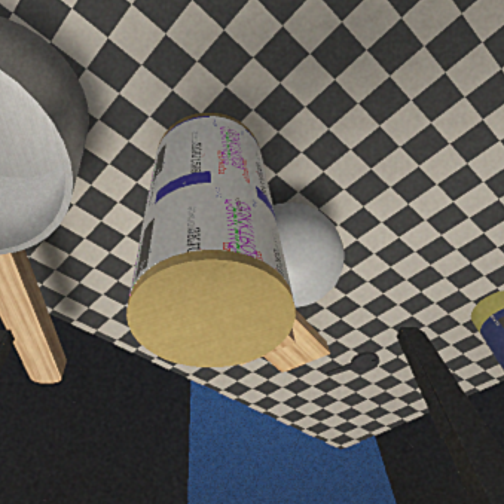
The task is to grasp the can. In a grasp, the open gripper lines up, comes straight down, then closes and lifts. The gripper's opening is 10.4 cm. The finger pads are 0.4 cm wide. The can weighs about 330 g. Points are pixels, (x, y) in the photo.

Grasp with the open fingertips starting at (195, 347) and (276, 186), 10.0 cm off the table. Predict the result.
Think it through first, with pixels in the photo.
Way in: clear.
The fingers overlap it by 2.2 cm from their tips.
Width at the pads: 6.4 cm
Once gripped, the pads press on it about 10° from head-on.
Weight: about 330 g
Center of mass: (209, 222), 0.9 cm horizontally from the middle of where it's gripped
The pads can hold that.
Answer: It's held firmly, and lifts cleanly.
